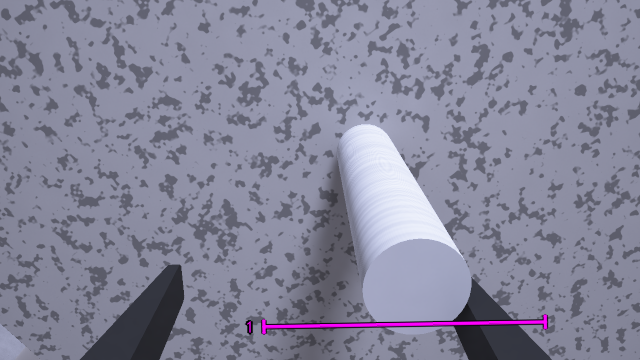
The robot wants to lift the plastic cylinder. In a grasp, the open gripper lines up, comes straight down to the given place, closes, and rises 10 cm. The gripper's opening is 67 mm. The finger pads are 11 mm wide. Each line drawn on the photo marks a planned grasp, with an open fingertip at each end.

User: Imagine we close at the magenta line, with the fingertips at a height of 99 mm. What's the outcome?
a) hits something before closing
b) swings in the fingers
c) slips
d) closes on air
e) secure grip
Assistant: c

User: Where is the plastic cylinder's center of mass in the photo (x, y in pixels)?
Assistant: (382, 198)
